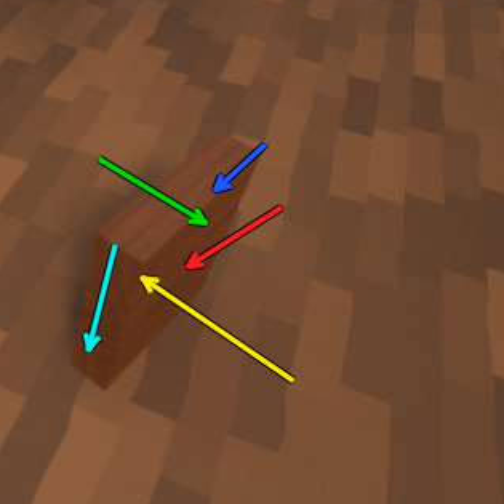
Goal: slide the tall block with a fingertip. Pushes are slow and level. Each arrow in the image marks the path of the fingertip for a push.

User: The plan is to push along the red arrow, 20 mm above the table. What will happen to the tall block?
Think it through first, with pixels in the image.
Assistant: The push goes from [280, 208] to [188, 266].
In the image, it goes mostly left.
The center of mass is at [159, 266]. Projected to the push's height, it's at [151, 289].
The push's line passes through the center of mass.
Pushing left, through the center of mass, slides it with almost no turn.
Answer: It slides along with almost no turn.
